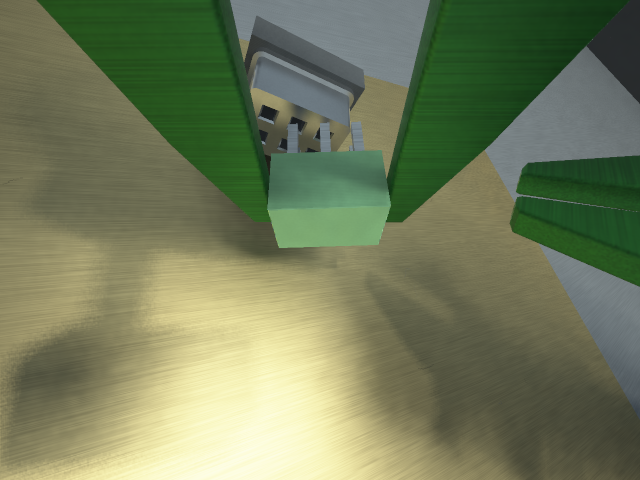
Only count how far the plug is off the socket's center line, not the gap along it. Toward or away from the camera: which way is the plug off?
Toward the camera
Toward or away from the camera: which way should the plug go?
Away from the camera
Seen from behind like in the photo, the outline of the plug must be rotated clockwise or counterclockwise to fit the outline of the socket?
clockwise
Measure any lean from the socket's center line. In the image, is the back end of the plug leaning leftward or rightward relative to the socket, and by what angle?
Rightward, 3°
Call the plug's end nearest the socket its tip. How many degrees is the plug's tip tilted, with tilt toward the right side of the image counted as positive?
-3°
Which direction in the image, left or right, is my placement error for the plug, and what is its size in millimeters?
Right, 13.6 mm
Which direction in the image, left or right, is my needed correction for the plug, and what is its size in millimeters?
Left, 13.6 mm
